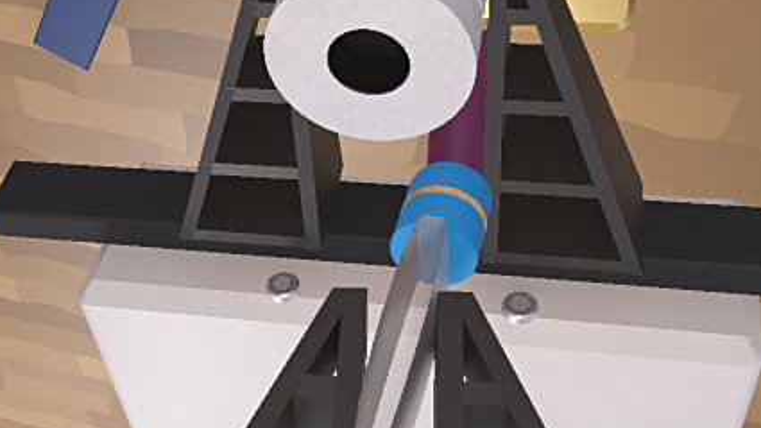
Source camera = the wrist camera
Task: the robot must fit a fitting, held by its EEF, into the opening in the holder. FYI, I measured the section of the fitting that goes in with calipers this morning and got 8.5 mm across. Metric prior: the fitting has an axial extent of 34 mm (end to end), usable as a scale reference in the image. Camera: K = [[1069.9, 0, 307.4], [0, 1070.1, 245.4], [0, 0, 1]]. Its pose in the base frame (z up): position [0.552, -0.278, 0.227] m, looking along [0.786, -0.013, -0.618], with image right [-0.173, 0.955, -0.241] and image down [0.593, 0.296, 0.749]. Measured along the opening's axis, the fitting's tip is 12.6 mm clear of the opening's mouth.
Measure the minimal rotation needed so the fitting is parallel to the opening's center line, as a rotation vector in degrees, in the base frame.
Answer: [-6, 4, 0]
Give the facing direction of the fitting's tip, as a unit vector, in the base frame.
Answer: [0.07, 0.06, -1.00]
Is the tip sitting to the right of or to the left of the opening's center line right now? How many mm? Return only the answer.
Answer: Right, 11.1 mm
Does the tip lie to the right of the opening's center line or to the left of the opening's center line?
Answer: Right
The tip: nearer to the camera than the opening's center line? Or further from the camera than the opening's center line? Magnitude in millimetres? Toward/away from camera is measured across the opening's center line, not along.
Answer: Further, 3.8 mm
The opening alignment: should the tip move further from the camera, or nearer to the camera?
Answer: Nearer
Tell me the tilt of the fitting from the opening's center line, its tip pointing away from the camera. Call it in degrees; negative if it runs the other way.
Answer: 4
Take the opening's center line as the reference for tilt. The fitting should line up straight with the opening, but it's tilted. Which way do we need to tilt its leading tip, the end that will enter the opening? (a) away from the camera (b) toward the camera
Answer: b
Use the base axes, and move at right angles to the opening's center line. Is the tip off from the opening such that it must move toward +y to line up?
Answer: No
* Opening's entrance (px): (368, 62)
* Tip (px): (451, 192)
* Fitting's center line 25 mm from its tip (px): (395, 382)
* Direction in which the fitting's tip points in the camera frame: [0.28, -0.69, 0.67]
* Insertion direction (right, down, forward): [0.20, -0.76, 0.62]
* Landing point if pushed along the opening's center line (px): (464, 108)
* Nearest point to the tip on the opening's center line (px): (347, 145)
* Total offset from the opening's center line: 11.8 mm
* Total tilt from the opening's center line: 7°
